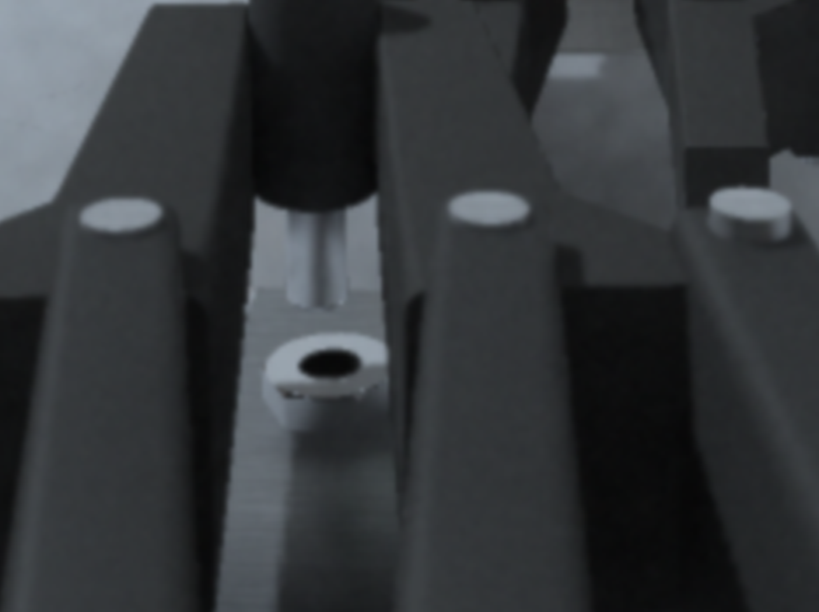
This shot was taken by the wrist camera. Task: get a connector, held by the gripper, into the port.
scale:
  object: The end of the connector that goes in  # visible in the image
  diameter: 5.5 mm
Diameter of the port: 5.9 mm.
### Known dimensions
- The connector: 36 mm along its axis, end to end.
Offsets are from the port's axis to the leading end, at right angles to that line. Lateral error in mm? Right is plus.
-1 mm

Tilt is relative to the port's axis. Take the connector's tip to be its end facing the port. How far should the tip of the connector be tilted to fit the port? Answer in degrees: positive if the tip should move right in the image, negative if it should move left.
+2.3°
